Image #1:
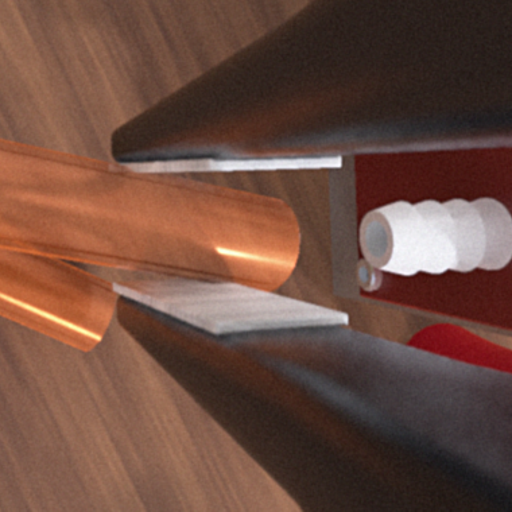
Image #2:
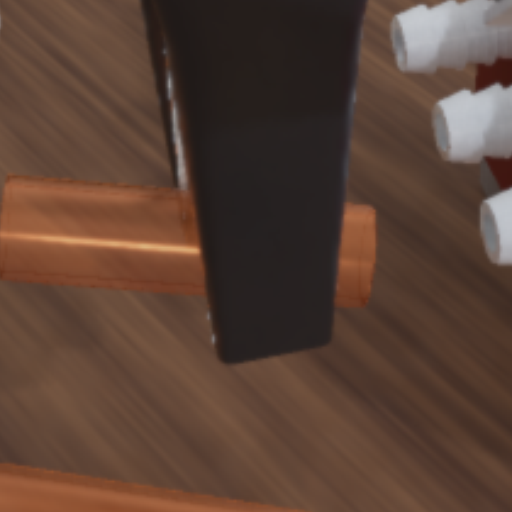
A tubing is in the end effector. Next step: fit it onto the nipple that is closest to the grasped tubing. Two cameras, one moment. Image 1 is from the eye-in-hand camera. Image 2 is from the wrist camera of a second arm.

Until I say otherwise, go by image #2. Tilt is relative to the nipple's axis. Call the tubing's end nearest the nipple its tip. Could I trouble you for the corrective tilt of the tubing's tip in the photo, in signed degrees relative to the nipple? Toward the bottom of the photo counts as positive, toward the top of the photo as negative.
-15.3°

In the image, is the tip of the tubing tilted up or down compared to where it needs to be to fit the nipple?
down

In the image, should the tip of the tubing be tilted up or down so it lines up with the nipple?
up

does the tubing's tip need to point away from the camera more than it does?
yes

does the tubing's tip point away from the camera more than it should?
no
